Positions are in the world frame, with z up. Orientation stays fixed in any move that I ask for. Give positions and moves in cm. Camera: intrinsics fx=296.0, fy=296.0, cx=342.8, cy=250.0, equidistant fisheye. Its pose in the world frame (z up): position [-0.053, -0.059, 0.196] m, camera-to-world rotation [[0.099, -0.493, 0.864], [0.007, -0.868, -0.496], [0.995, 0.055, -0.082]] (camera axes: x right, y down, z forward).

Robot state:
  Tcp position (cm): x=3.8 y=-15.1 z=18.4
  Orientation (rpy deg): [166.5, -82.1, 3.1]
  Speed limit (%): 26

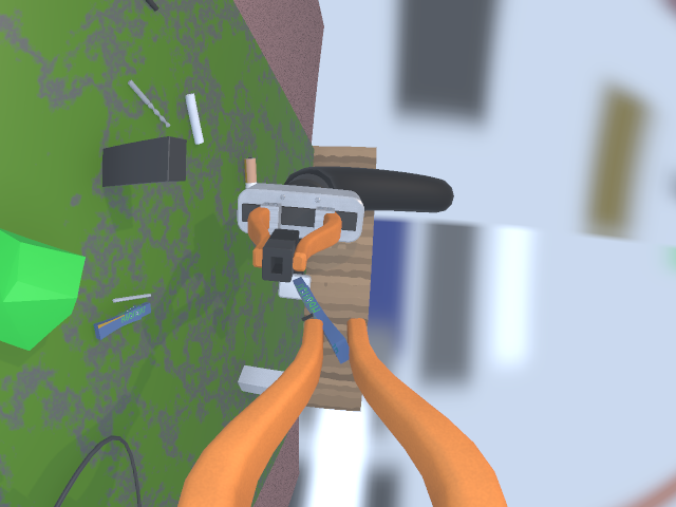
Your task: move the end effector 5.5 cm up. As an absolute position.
x=3.8 y=-15.1 z=23.9
